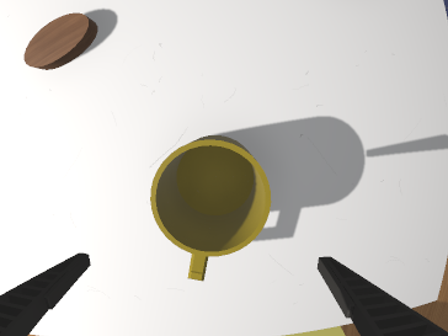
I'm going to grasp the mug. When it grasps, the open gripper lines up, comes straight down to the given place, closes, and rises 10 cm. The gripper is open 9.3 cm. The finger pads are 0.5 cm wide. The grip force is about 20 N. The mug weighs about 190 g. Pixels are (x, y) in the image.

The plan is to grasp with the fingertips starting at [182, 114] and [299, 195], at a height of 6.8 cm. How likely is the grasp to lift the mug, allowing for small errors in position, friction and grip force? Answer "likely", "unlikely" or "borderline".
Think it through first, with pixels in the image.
Way in: clear.
The fingers overlap it by 1.3 cm from their tips.
They meet a corner or a slope.
That's too steep for friction to hold.
Answer: unlikely
